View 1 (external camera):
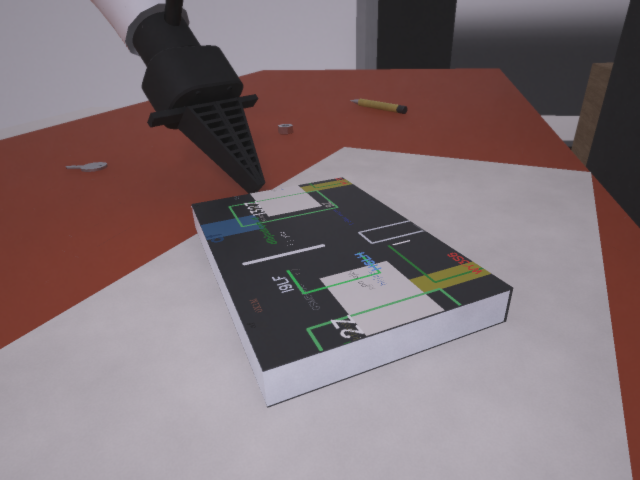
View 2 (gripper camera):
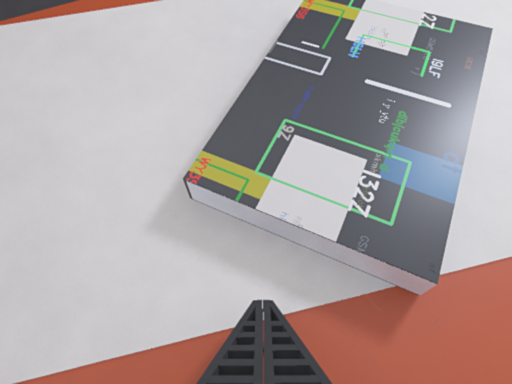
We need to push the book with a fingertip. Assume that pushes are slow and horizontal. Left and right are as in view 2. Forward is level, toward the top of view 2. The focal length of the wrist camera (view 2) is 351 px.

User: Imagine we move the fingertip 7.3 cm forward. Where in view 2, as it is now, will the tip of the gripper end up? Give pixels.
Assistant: [261, 178]

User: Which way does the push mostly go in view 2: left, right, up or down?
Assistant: up

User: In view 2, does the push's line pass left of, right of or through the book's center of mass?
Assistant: Left of it

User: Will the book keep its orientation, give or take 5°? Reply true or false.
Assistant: false
